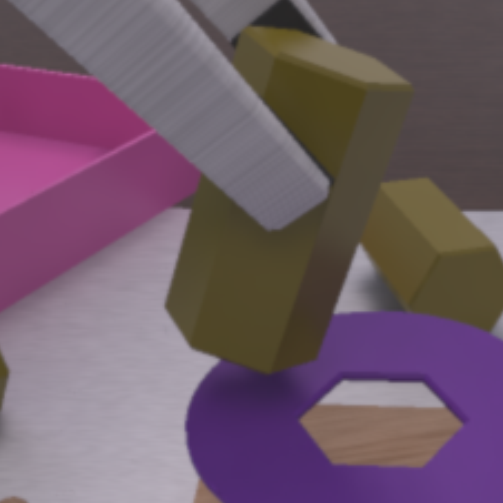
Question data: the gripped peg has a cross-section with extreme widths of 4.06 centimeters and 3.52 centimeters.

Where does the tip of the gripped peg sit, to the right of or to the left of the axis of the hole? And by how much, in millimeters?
35.0 mm left
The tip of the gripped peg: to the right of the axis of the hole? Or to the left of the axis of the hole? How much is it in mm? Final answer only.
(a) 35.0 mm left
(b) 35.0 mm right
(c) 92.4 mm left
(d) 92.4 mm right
a
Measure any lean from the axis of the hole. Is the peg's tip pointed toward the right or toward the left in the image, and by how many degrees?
Toward the left, 20°
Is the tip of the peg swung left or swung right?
It's swung left.
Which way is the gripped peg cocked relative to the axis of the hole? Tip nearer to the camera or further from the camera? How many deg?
10° nearer
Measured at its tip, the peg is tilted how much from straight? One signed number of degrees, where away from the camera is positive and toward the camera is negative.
-10°
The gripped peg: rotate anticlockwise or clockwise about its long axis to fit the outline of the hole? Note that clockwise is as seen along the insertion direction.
Anticlockwise
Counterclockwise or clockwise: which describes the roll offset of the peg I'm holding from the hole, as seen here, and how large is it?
Clockwise, 3°.
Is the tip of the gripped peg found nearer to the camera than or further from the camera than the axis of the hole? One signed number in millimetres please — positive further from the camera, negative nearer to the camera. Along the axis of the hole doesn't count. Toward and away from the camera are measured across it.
14.8
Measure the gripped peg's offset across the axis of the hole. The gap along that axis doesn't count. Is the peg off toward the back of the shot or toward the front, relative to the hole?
Toward the back
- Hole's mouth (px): (380, 416)
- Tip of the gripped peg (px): (239, 337)
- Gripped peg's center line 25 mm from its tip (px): (268, 245)
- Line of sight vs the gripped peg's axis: 67°
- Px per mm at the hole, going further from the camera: 2.4
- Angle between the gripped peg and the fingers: 60°
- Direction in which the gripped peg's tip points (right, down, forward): [-0.30, 0.80, 0.52]
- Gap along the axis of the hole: 14.8 mm
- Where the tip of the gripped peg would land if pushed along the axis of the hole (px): (242, 385)
